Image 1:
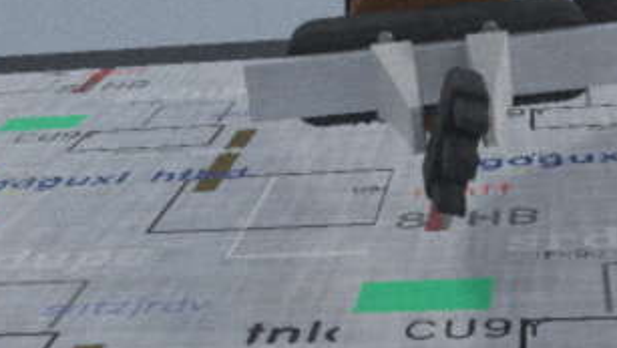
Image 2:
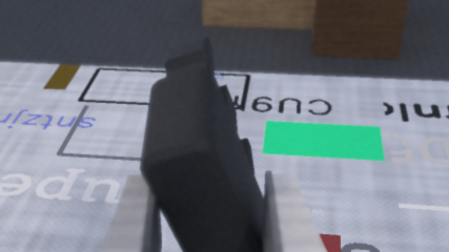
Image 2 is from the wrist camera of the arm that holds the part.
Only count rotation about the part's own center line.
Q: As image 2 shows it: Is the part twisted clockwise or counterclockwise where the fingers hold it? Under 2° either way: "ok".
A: Counterclockwise
